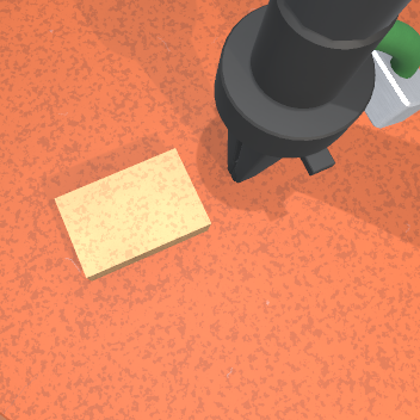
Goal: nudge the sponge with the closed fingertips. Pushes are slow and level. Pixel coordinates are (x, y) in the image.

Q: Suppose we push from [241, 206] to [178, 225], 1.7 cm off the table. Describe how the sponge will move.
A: It slides, and turns clockwise by about 10° (seen from above).
